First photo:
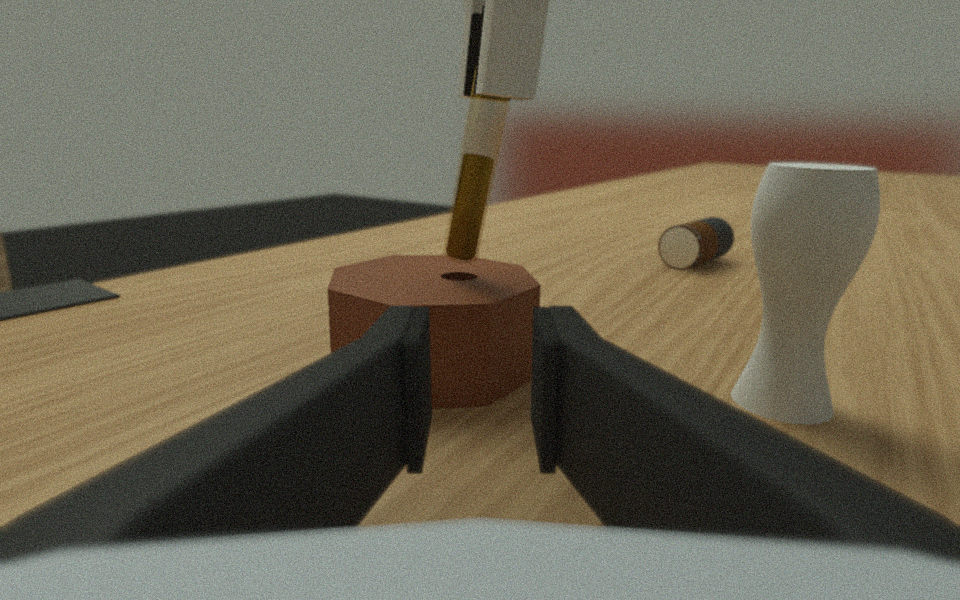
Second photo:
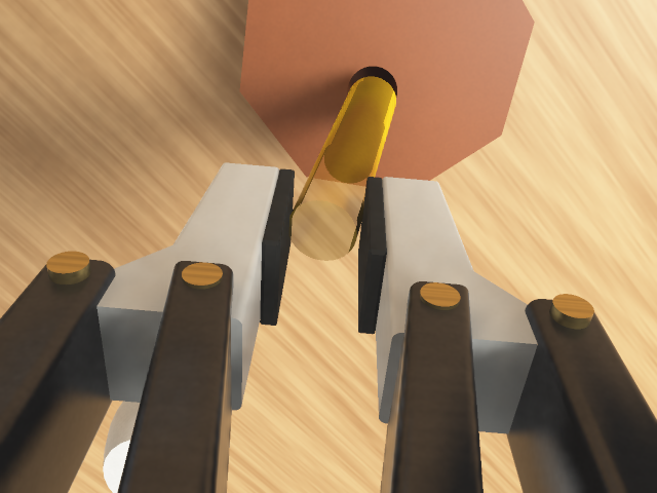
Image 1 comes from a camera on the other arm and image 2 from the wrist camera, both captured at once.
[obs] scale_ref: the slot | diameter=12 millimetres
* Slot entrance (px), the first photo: (458, 276)
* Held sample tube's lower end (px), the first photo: (459, 257)
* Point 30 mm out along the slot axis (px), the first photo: (460, 183)
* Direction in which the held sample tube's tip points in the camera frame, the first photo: [-0.19, 0.91, 0.38]
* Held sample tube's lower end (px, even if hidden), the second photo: (372, 98)
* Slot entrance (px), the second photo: (372, 91)
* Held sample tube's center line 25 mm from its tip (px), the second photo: (355, 144)
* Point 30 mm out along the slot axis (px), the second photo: (376, 127)
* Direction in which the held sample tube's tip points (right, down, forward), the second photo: [0.19, -0.55, 0.81]
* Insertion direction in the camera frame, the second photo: [0.03, -0.45, 0.89]
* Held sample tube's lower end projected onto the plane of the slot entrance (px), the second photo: (371, 92)
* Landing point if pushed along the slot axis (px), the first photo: (459, 276)
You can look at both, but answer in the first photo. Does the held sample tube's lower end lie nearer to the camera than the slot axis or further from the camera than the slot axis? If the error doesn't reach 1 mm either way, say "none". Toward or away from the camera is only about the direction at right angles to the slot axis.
none
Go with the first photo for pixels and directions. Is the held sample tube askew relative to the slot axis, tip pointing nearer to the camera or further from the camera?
Further
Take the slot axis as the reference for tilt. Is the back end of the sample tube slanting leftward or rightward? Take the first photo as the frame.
It slants rightward.
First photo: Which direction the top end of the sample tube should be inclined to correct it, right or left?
It should be inclined to the left.
